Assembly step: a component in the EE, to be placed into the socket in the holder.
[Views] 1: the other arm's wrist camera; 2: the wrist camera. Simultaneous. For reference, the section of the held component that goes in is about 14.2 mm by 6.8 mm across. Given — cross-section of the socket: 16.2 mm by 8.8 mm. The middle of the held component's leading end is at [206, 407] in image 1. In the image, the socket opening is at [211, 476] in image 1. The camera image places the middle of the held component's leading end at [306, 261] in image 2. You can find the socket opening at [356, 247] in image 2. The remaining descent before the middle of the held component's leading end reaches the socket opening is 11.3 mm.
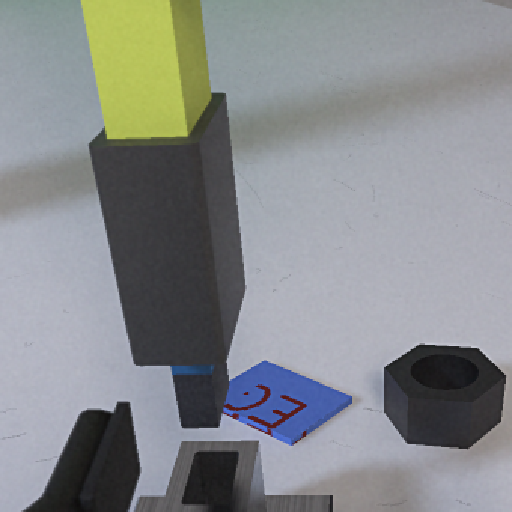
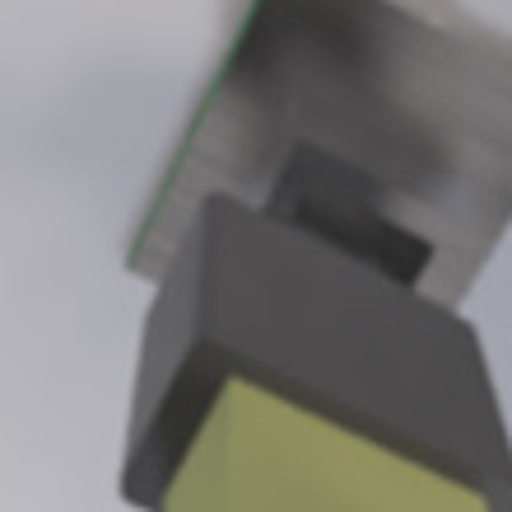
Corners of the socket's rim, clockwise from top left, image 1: [195, 451], [240, 450], [229, 505], [180, 505]
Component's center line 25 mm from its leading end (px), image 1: [187, 281]

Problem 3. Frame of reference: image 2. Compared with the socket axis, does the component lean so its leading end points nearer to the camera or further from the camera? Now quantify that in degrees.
0°
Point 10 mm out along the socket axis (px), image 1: [204, 433]
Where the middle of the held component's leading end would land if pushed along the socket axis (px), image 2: [303, 225]
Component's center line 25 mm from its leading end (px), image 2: [313, 359]

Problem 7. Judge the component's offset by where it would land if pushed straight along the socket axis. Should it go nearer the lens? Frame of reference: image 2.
No
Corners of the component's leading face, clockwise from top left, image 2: [263, 204], [377, 263], [347, 316], [234, 259]
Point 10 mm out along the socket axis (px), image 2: [361, 280]
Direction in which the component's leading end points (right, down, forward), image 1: [0.04, 0.81, 0.59]
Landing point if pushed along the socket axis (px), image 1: [214, 456]

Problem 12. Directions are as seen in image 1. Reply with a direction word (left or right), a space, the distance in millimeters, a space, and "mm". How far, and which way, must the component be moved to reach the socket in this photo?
left 1.0 mm

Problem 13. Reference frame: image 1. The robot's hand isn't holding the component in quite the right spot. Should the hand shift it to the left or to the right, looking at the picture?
It should shift it to the left.
